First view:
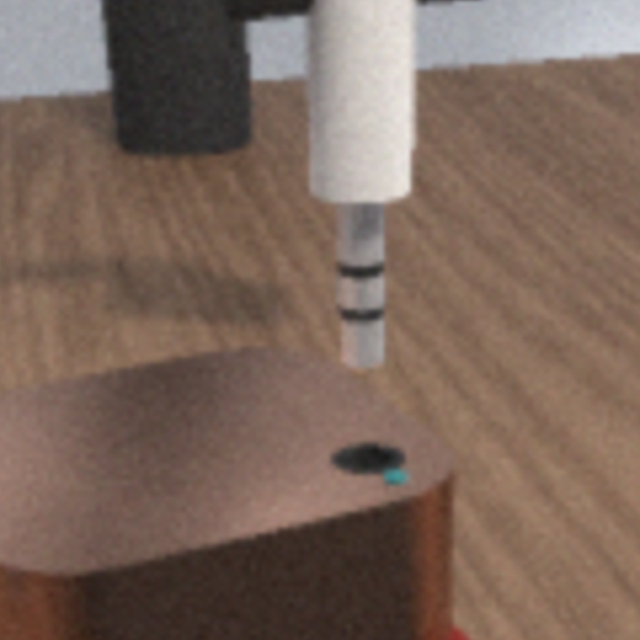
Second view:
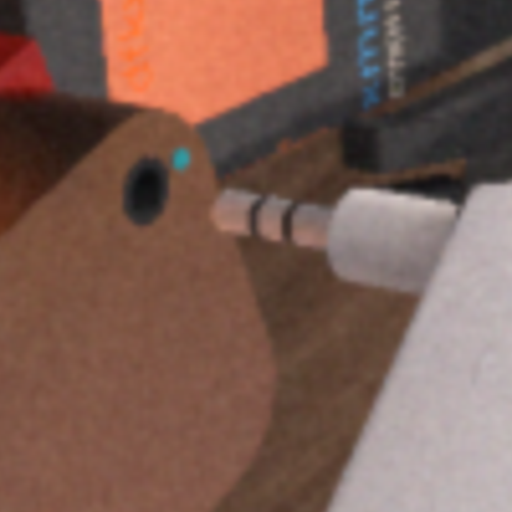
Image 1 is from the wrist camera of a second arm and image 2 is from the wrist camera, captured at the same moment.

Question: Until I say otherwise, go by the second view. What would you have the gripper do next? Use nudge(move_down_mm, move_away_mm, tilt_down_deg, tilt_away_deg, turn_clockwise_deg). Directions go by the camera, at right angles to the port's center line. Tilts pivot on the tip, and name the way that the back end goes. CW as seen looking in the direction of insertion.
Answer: nudge(-0.3, -0.4, 0, 0, 0)
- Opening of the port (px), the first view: (368, 459)
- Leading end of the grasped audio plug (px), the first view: (362, 366)
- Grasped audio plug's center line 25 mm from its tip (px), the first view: (359, 33)
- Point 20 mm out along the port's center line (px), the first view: (365, 218)
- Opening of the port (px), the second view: (146, 190)
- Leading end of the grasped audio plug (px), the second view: (221, 209)
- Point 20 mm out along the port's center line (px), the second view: (329, 226)
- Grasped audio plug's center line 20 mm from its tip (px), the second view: (414, 245)
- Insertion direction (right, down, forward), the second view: [-0.85, -0.12, 0.51]
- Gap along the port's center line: 8 mm
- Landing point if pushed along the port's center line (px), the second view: (148, 194)
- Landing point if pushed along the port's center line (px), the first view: (363, 460)
